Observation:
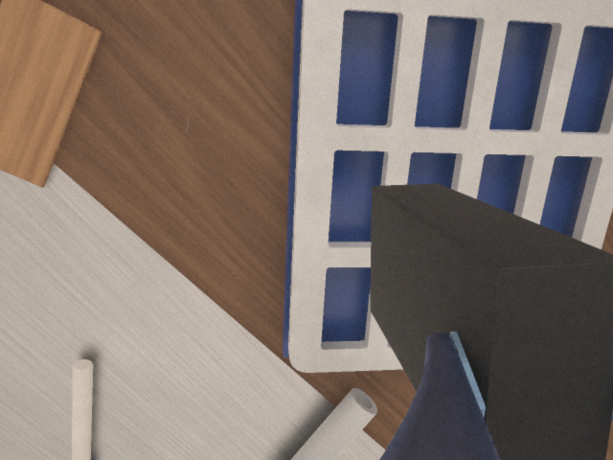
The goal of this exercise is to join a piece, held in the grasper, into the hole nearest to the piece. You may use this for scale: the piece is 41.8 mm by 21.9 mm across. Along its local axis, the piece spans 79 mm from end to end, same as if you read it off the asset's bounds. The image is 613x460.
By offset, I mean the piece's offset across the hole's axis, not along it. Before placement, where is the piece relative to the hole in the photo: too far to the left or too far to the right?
It's too far to the right.

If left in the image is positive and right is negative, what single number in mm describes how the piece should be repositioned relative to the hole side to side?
+3.3 mm

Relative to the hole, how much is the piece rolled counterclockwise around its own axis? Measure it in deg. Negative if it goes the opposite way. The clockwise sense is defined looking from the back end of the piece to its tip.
3.2

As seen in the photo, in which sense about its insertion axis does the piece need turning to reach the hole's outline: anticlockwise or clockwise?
clockwise

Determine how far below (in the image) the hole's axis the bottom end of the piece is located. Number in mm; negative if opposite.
-0.2

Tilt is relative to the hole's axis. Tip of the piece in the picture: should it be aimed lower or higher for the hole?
higher

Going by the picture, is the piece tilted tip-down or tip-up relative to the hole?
tip-down

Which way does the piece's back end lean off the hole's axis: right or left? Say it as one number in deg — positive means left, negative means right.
0.8

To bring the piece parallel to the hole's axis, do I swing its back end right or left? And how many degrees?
0.8° right

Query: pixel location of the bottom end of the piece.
(404, 249)

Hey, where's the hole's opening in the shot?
(357, 200)

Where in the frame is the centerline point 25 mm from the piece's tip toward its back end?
(432, 276)

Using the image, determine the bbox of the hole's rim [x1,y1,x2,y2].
[327, 149, 388, 247]

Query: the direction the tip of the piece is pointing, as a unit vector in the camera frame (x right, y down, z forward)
[-0.11, -0.24, 0.97]

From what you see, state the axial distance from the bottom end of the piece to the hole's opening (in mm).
54.1

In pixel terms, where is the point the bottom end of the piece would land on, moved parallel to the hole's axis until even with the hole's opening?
(365, 200)
